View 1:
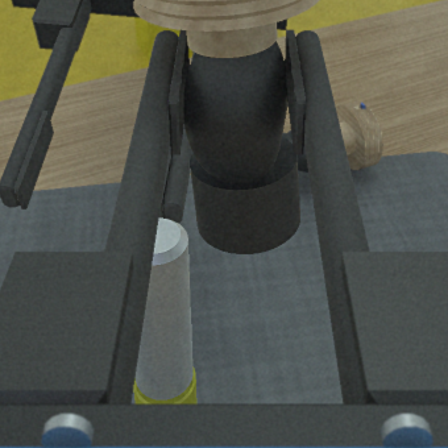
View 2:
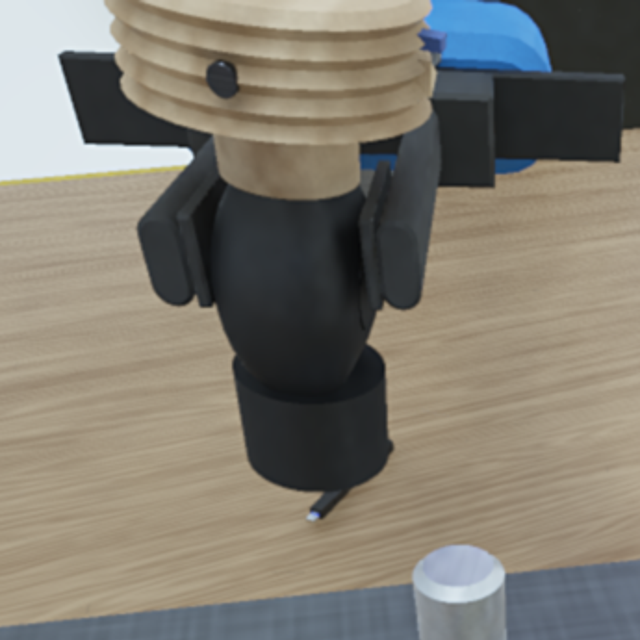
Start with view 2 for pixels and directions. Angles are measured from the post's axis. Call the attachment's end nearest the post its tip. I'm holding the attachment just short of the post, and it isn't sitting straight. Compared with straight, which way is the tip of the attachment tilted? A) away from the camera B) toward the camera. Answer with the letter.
A
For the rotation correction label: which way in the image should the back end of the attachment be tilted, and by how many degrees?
Left, 4°
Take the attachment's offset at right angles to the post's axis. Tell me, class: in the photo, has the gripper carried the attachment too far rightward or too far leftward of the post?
It has carried it too far leftward.
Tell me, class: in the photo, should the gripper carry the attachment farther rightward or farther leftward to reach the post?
It should carry it farther rightward.
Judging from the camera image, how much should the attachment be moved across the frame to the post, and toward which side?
22.7 mm toward the right
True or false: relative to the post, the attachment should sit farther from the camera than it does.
False
